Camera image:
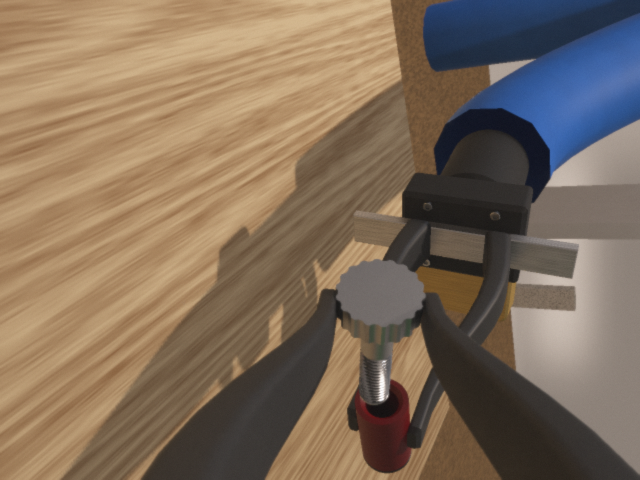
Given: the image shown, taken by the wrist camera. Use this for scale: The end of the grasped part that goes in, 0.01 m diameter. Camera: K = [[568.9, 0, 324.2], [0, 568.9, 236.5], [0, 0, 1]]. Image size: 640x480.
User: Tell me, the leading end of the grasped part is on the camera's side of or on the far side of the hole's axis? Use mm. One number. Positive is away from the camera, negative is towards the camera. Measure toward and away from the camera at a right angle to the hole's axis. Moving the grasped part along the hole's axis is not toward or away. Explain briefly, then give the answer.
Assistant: Tip at [373, 392], hole at [381, 400]
Gap along the axis ≈ 7.8 mm
Pushed straight in, it lands at [375, 405]
Its miss has a component of 4.8 px towards the camera
Scale that way ≈ 2.58 px/mm
Offset = 4.8 / 2.58 = 1.9 mm
Final answer: -1.9
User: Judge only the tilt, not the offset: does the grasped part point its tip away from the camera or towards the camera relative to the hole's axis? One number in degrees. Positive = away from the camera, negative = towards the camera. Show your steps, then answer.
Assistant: Tip at [373, 392]
50 mm back along its center line: [380, 292]
If it were straight, that would be at [361, 285]
The difference has a component of 7.9 px towards the camera
At about 2.66 px/mm, that's 7.9 / 2.66 = 3.0 mm
Its tail end leans asin(3.0 / 50) = 3° that way, so its tip points away from the camera
Final answer: 3
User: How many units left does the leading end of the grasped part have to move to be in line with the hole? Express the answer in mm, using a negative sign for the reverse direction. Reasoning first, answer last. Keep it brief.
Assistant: Tip at [373, 392], hole at [381, 400]
Gap along the axis ≈ 7.8 mm
Pushed straight in, it lands at [375, 405]
Its miss has a component of 6.9 px left
Scale that way ≈ 2.96 px/mm
Offset = 6.9 / 2.96 = 2.3 mm
Final answer: -2.3
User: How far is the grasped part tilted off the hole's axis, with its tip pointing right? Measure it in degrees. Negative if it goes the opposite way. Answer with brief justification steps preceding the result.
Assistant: Tip at [373, 392]
50 mm back along its center line: [380, 292]
If it were straight, that would be at [361, 285]
The difference has a component of 17.8 px right
At about 3.71 px/mm, that's 17.8 / 3.71 = 4.8 mm
Its tail end leans asin(4.8 / 50) = 6° that way, so its tip points left
Final answer: -6
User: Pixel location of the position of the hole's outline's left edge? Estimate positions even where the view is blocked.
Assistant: [364, 401]
